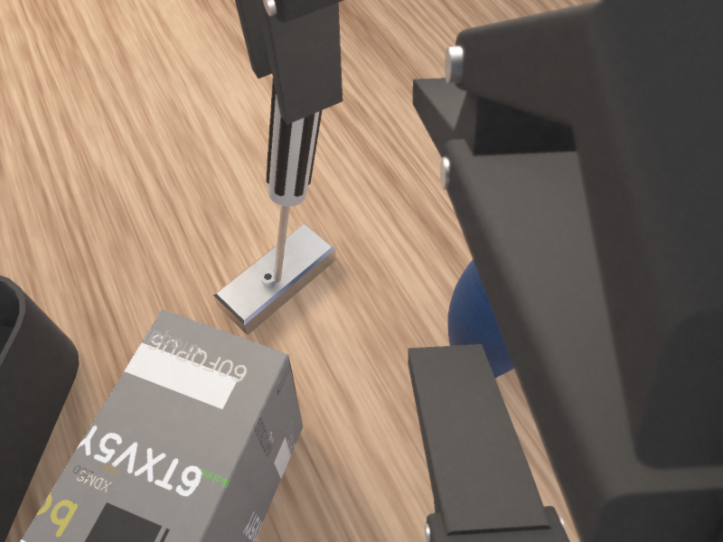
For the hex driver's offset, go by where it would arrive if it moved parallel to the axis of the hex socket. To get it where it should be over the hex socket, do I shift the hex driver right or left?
left

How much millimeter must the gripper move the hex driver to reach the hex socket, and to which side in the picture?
4.5 mm to the left

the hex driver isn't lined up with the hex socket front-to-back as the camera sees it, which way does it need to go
back, away from the camera

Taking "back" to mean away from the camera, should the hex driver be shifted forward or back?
back

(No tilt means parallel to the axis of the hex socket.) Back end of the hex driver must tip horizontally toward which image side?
Left

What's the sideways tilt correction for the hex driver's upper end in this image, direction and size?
Left, 9°

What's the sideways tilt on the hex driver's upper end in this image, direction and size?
Right, 9°
